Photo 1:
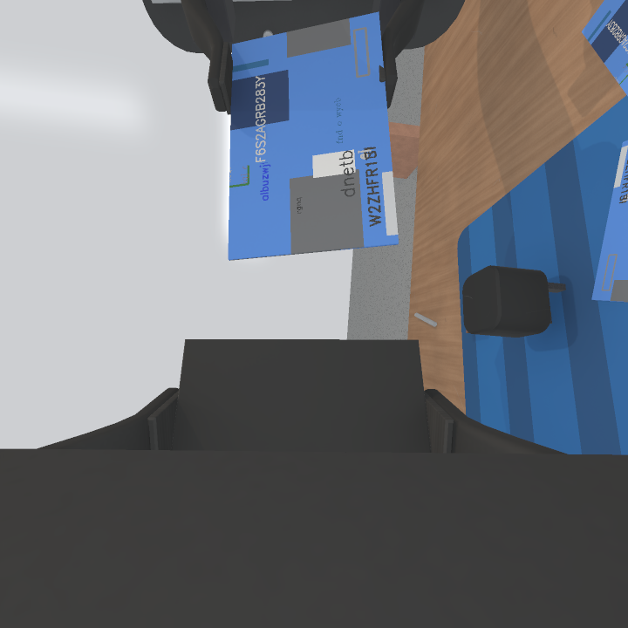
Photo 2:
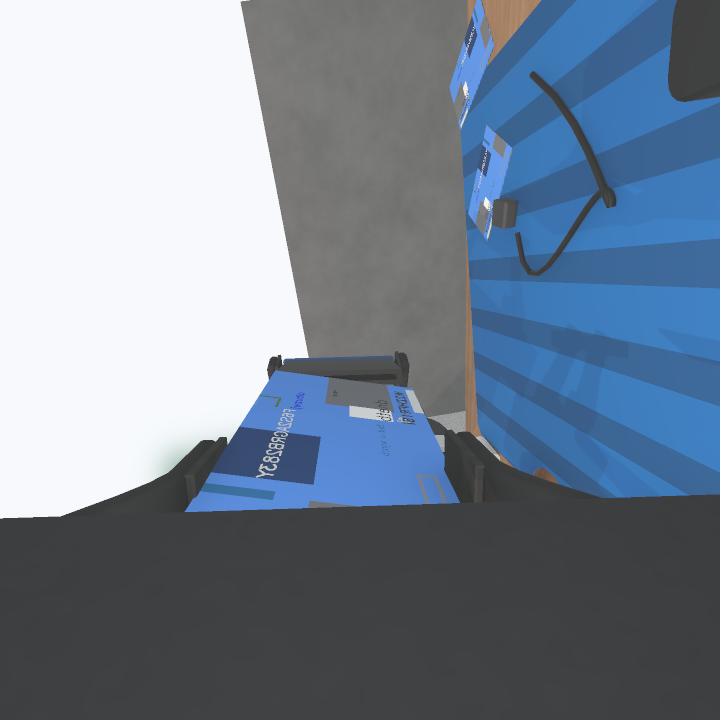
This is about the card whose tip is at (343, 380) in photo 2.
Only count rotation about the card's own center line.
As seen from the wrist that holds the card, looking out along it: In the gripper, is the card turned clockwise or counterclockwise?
Clockwise
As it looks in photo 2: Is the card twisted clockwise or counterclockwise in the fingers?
Clockwise
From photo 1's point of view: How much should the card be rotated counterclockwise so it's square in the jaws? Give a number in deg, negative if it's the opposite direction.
-9.2
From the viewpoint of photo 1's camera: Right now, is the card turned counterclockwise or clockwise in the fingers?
Counterclockwise
